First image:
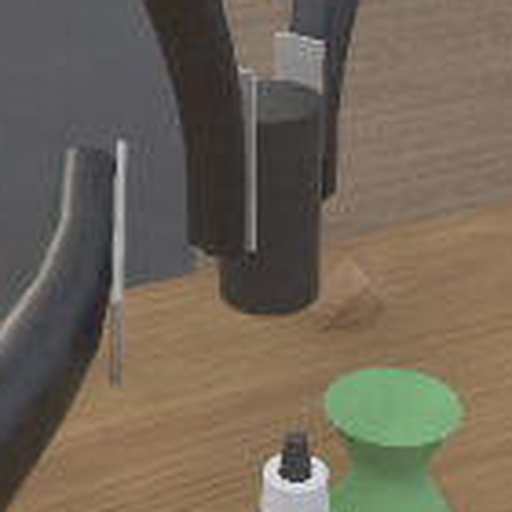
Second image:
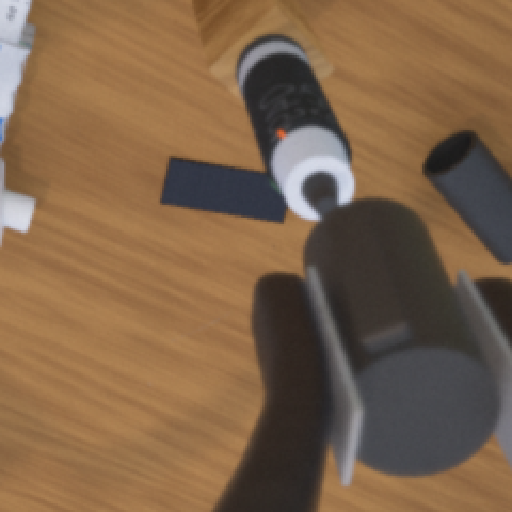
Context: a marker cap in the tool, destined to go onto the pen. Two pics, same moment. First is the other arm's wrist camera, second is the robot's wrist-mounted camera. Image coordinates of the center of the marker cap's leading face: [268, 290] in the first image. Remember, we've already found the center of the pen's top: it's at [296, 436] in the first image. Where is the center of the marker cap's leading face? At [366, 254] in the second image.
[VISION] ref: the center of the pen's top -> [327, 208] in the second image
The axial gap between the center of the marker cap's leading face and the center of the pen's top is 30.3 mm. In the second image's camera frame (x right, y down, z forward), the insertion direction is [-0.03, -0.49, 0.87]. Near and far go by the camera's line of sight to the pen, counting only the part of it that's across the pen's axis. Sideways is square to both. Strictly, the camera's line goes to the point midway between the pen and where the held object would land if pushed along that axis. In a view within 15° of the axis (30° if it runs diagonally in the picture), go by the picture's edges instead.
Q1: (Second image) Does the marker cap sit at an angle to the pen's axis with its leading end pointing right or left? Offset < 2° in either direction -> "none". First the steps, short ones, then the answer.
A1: Leading end at [366, 254]
30 mm back along its center line: [404, 371]
If it were straight, that would be at [415, 366]
The difference has a component of 11.8 px left
At about 8.3 px/mm, that's 11.8 / 8.3 = 1.4 mm
Its tail end leans asin(1.4 / 30) = 3° that way, so its leading end points right
=> right

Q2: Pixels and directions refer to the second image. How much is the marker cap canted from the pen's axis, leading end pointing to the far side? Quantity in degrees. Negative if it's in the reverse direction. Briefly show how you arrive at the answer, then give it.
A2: If it were straight, the marker cap would be seen about 30° from end-on
It's seen about 30° from end-on
Its tail end leans 30 - 30 = 0°
=> 0

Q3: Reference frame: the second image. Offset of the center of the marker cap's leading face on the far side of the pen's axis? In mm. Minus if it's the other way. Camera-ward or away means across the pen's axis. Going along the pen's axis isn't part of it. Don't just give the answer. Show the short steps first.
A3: The second image: leading end at [366, 254], pen at [327, 208]
The first image: leading end at [268, 290], pen at [296, 436]
Let g be the gap along the axis, d the offset away from the second image's camera, and s the offset to the right in the second image
s ≈ 2.9 mm
In the second image it looks 8.4 mm out along the axis: 0.46 g + 0.89 d - 0.01 s = 8.4
In the first image it looks 26.7 mm out along the axis: 0.81 g - 0.07 d + 0.58 s = 26.7
Solving: g = 30.3 mm, d = -6.2 mm
=> -6.2
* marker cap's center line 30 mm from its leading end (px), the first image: [269, 145]
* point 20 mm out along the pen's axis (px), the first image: [298, 348]
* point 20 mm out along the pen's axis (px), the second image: [349, 262]
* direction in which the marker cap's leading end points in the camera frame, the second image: [0.01, -0.51, 0.86]
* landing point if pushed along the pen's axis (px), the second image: [331, 172]
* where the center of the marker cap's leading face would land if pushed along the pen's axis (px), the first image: [267, 424]
